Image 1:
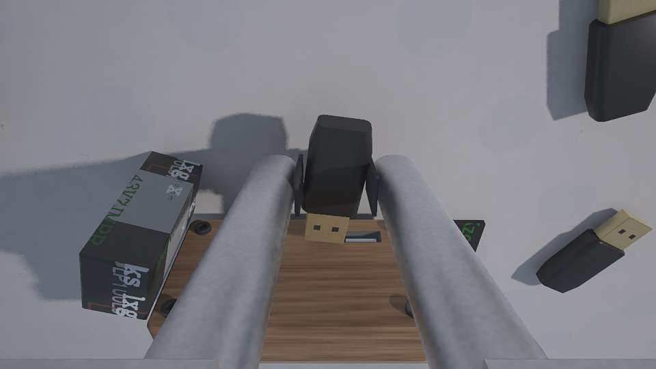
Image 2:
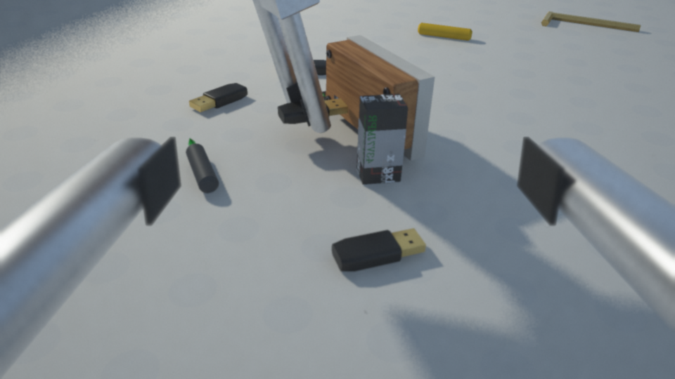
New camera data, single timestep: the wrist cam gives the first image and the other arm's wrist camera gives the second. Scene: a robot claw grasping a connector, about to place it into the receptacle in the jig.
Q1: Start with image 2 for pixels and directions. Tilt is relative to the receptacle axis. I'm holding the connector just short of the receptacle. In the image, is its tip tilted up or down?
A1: Down

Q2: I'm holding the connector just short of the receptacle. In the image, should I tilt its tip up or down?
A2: Up

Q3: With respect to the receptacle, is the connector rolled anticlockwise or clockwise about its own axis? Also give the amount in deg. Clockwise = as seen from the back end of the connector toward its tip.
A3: 0 deg

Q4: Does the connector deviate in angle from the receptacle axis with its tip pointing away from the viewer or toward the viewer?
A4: Toward

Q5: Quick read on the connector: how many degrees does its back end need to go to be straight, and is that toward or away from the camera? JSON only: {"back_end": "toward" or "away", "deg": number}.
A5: {"back_end": "toward", "deg": 7}

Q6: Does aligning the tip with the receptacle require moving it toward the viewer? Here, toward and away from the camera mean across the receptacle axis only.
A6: No

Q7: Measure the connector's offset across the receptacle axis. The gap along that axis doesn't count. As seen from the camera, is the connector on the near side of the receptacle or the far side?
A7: near
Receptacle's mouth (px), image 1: (360, 236)
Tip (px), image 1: (323, 237)
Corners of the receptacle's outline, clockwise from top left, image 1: (340, 230), (380, 230), (381, 242), (341, 242)
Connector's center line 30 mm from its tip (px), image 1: (339, 153)
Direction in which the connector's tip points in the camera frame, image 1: [-0.14, 0.79, 0.60]
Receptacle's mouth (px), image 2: (338, 102)
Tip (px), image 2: (344, 105)
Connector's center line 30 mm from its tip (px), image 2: (295, 112)
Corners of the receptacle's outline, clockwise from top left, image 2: (334, 94), (344, 102), (343, 109), (333, 102)
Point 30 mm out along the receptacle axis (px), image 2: (294, 112)
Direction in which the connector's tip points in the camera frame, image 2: [0.93, -0.18, 0.32]
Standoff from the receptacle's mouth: 2.9 mm
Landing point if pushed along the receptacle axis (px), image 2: (348, 104)
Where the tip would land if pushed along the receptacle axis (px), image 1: (323, 243)

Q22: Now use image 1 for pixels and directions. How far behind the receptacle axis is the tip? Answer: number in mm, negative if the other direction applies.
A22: -3.8

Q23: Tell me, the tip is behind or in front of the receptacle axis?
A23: In front

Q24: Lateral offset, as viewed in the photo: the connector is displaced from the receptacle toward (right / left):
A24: Left
